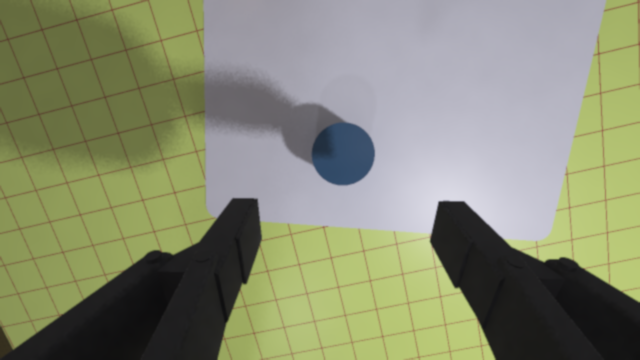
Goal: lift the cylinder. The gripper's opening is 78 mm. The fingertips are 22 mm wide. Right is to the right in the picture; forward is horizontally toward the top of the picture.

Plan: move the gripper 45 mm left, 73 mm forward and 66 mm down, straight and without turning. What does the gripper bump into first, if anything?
Nothing

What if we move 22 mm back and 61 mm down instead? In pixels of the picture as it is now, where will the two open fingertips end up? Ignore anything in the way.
(282, 221) and (395, 222)

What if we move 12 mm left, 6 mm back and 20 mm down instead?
(247, 217) and (394, 220)

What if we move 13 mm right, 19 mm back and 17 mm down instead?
(294, 242) and (443, 245)

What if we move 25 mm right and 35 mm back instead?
(316, 290) and (482, 293)

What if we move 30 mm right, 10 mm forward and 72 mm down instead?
(326, 172) and (438, 173)

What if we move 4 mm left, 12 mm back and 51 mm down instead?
(273, 211) and (394, 213)

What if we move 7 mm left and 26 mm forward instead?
(242, 161) and (422, 163)
